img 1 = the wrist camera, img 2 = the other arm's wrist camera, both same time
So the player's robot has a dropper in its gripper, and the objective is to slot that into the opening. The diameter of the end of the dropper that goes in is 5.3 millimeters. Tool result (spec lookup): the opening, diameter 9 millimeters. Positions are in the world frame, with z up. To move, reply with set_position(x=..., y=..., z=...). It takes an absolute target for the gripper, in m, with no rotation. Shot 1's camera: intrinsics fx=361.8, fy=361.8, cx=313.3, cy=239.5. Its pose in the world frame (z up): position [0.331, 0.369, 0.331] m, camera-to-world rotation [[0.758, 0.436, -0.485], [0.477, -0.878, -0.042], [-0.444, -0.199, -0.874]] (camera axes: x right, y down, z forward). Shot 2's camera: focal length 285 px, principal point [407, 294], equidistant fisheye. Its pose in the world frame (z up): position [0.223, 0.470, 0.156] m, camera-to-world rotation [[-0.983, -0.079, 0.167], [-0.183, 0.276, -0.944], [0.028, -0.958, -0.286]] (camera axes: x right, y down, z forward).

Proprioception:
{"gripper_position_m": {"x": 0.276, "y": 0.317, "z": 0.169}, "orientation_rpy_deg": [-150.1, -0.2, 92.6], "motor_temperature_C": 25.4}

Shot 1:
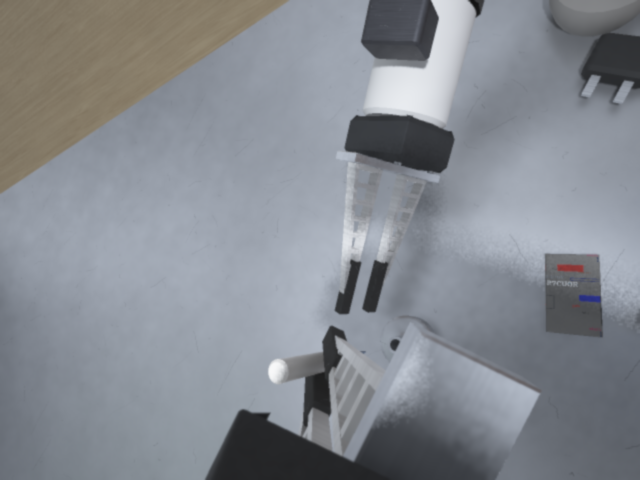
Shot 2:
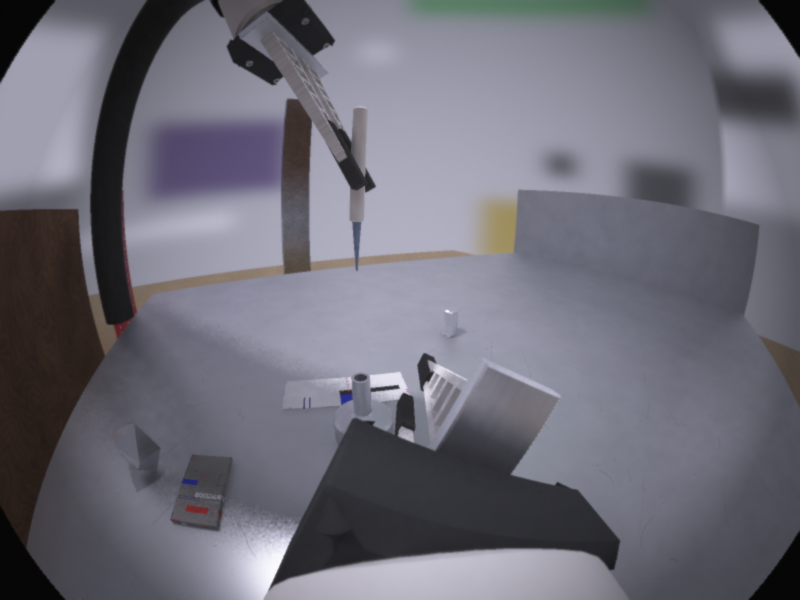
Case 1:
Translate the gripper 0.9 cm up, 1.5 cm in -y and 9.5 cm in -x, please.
set_position(x=0.181, y=0.302, z=0.178)

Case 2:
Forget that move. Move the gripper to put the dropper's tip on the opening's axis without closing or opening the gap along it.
set_position(x=0.276, y=0.317, z=0.169)
